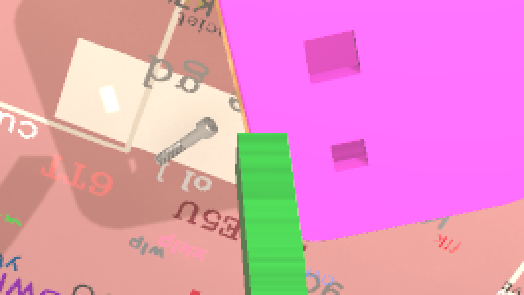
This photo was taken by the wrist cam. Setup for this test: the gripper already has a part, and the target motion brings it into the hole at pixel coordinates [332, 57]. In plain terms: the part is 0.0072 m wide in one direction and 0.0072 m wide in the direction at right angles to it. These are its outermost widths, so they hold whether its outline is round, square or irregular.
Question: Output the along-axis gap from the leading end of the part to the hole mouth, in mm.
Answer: 11 mm
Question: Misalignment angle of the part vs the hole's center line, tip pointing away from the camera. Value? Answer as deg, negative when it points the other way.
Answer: -6
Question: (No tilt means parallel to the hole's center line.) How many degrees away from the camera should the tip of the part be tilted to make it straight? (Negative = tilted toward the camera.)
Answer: 6°
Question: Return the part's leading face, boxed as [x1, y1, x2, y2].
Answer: [235, 133, 286, 170]
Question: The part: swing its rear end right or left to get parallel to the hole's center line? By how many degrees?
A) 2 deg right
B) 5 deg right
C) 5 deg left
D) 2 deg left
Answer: A
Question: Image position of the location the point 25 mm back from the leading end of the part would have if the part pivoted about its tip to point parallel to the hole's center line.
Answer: (277, 257)
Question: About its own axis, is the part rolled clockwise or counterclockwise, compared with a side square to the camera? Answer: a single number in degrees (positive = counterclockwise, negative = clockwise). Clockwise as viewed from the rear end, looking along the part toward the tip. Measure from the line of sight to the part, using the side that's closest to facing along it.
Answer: -8
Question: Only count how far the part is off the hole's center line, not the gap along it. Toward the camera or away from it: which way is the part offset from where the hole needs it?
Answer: Away
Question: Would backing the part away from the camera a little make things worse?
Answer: Yes
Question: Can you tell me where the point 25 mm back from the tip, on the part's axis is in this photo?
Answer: (273, 273)
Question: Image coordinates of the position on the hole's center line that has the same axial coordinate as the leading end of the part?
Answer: (342, 93)
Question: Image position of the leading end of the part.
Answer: (260, 152)
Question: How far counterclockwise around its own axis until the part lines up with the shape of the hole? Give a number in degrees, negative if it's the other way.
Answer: 14
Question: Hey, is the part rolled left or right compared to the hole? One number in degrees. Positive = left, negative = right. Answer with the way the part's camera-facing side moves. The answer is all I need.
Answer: -14
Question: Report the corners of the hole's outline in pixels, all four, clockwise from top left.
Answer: (302, 40), (354, 29), (361, 73), (311, 84)
